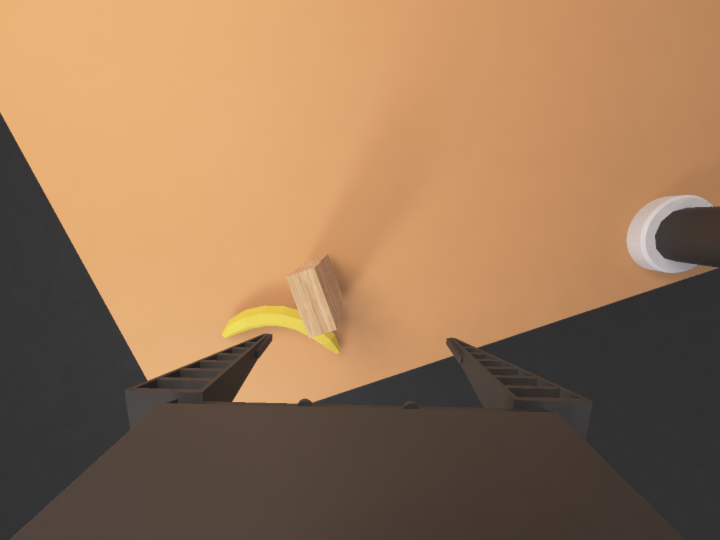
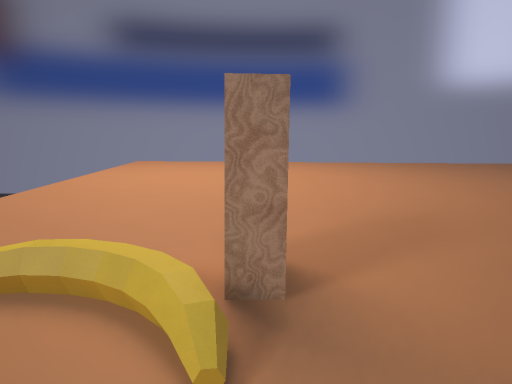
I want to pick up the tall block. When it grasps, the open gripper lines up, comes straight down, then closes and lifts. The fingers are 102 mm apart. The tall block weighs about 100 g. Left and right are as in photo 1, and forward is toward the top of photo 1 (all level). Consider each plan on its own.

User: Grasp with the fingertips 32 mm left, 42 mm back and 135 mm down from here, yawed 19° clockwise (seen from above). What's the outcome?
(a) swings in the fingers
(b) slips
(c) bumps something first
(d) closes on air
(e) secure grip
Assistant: b

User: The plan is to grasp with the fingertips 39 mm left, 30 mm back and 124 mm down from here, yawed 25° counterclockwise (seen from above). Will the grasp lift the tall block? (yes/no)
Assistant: yes

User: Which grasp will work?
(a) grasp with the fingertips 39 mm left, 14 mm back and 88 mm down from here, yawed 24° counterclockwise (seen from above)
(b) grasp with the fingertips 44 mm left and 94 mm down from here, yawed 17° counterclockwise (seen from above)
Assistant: (b)

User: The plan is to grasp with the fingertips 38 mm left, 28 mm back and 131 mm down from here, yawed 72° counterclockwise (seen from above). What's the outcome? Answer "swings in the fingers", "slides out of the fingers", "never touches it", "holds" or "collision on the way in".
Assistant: slides out of the fingers

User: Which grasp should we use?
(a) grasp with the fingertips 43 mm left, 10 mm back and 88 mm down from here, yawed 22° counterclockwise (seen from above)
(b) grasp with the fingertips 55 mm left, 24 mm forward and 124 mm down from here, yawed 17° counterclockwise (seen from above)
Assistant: (b)

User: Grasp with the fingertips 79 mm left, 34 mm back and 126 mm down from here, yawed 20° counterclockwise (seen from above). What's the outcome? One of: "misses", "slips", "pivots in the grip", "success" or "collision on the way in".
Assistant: collision on the way in

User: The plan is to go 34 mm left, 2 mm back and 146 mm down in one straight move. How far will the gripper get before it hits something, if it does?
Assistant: All the way

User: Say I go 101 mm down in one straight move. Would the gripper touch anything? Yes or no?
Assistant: Yes

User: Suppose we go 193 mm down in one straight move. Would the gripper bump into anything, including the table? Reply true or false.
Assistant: true

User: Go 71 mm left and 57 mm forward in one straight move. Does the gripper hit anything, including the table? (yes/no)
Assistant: no
